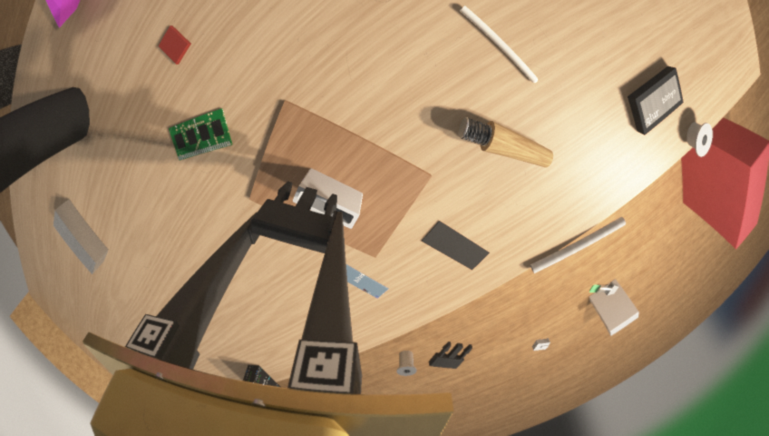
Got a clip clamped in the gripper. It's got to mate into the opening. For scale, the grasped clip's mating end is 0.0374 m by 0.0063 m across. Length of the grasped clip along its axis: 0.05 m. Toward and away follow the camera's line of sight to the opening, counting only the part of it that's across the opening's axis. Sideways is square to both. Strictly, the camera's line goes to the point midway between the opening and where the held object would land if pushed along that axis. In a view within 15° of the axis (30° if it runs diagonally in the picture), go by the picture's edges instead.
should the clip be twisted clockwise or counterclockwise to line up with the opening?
clockwise
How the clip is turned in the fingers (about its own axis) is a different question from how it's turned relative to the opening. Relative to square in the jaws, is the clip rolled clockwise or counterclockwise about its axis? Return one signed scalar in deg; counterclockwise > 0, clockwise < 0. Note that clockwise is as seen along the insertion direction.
-18
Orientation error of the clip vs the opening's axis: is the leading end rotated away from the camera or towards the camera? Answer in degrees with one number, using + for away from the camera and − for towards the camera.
0
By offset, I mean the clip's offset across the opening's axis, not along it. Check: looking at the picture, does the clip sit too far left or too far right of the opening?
Too far left
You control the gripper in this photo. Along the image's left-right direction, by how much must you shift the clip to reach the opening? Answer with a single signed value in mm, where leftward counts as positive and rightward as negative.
-13 mm
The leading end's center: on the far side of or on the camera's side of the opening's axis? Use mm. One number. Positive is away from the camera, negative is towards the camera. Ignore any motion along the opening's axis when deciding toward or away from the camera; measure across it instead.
-7
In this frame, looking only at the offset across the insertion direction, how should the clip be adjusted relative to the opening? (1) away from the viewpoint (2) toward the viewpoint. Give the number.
1
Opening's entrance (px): [325, 207]
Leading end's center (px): [311, 192]
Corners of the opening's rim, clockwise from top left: [301, 190], [354, 216], [349, 224], [297, 199]
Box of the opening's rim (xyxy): [297, 190, 354, 224]
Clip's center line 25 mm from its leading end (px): [301, 211]
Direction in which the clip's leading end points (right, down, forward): [0.00, -0.53, 0.85]
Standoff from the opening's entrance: 1 mm
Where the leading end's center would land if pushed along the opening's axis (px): [311, 191]
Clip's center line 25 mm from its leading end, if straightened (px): [301, 211]
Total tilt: 0°
